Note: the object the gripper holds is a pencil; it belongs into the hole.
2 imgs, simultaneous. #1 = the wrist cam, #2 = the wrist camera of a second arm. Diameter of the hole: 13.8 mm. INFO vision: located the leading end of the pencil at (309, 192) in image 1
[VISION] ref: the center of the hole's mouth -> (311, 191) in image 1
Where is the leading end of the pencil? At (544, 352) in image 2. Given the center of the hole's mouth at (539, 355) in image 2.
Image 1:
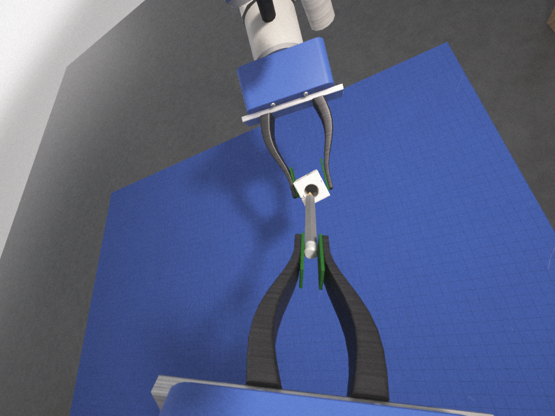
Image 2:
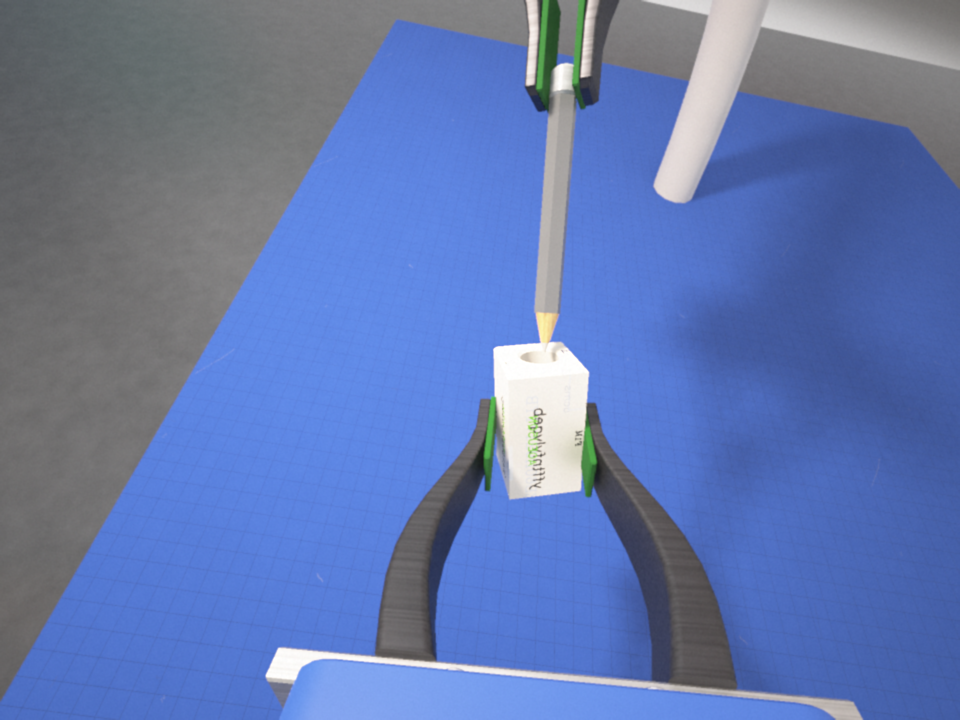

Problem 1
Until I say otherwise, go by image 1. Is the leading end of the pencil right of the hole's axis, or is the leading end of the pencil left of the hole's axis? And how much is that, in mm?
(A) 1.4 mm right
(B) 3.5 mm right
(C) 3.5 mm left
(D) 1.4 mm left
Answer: D

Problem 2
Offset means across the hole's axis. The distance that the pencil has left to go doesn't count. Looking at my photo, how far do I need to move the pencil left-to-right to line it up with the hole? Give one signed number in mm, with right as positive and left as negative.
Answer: +1.4 mm

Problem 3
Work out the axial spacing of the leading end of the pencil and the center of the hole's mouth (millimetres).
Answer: 0.8 mm

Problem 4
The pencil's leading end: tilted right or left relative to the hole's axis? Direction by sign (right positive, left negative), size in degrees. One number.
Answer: -1

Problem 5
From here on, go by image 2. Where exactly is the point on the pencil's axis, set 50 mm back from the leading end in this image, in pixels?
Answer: (555, 204)

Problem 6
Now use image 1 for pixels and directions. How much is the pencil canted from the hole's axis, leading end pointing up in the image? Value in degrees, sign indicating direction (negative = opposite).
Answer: 18

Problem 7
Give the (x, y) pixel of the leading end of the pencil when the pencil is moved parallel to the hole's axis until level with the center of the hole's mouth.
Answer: (309, 192)

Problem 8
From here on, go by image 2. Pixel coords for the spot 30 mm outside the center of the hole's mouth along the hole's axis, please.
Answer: (541, 268)

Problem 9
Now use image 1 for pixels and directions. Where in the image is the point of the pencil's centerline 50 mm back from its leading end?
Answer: (310, 219)

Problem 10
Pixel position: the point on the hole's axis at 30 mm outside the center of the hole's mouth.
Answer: (311, 195)

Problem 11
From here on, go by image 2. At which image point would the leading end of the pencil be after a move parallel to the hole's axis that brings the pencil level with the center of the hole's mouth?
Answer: (544, 354)

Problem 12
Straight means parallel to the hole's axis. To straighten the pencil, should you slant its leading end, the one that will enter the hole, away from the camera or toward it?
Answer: away
